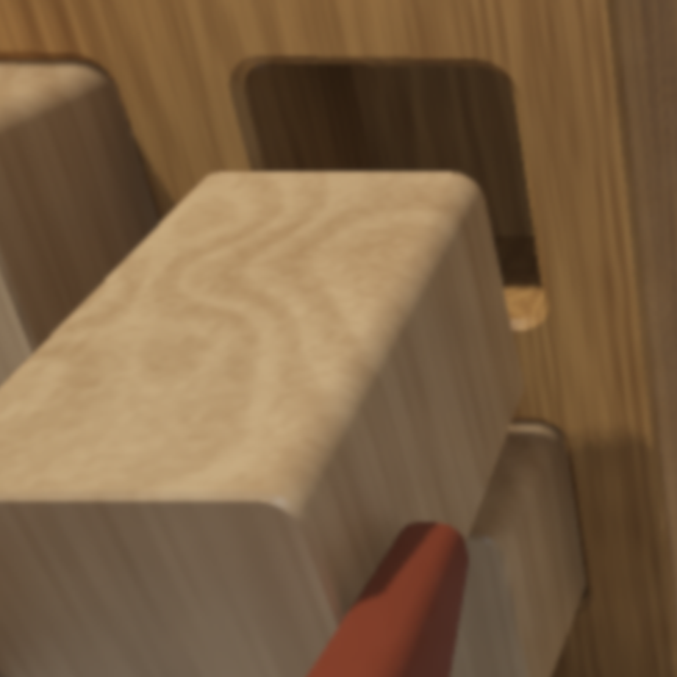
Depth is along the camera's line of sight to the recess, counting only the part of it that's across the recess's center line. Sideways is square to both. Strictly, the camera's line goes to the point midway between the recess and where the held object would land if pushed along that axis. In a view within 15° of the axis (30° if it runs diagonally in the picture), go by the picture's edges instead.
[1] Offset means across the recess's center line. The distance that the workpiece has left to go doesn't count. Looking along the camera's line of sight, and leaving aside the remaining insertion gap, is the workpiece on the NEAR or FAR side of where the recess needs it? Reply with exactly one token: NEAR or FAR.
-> FAR
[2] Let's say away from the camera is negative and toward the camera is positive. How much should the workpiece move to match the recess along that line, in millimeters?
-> +4.5 mm
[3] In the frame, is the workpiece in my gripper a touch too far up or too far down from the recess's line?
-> down
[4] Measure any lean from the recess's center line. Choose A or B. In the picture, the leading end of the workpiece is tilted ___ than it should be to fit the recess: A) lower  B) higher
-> B
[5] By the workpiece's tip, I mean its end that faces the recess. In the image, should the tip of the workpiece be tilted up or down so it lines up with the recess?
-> down
